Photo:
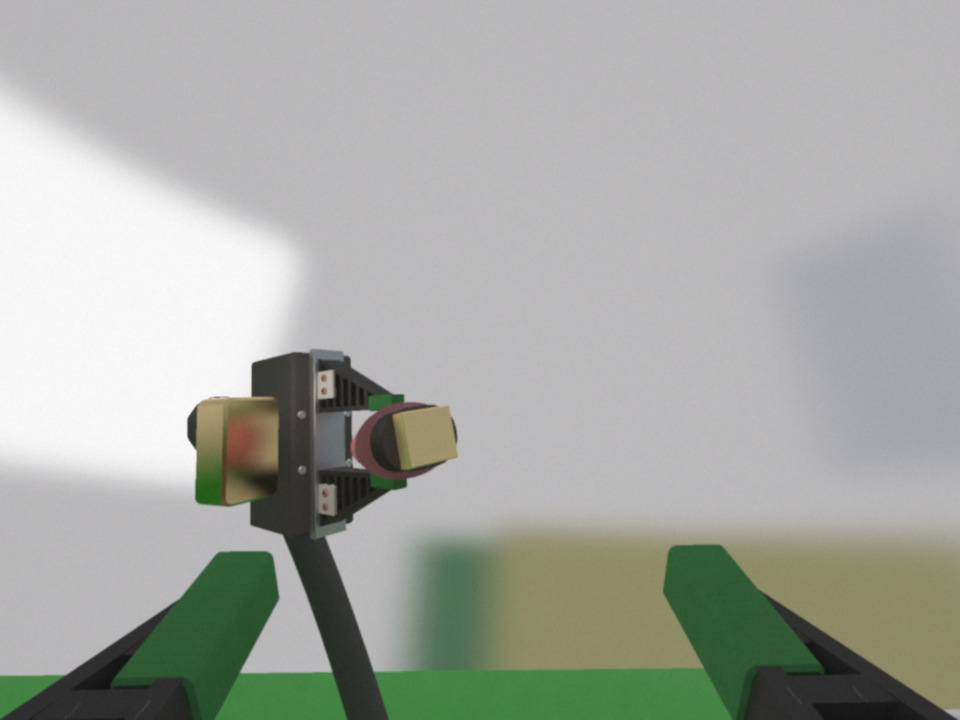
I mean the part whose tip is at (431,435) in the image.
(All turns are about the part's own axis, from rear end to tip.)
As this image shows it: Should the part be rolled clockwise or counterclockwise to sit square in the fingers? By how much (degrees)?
6° clockwise
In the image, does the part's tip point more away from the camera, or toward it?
Toward
